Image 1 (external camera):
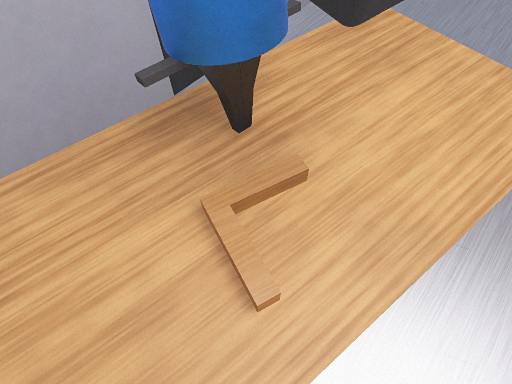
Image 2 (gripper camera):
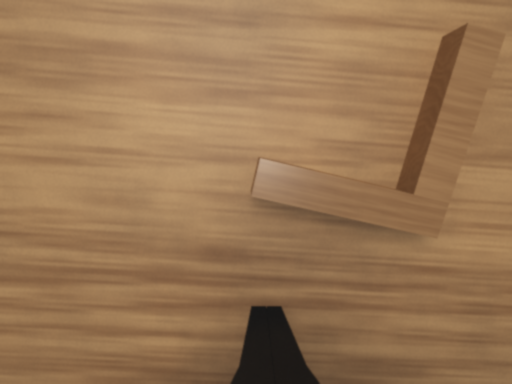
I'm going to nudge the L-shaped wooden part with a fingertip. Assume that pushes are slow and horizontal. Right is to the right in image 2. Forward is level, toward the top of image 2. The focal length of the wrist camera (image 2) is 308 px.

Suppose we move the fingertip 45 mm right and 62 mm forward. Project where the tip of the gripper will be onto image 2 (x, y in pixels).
[372, 176]

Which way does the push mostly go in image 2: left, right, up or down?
up

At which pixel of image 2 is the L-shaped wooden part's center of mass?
[390, 161]

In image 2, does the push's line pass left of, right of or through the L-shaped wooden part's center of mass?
Through it

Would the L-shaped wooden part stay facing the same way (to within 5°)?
Yes
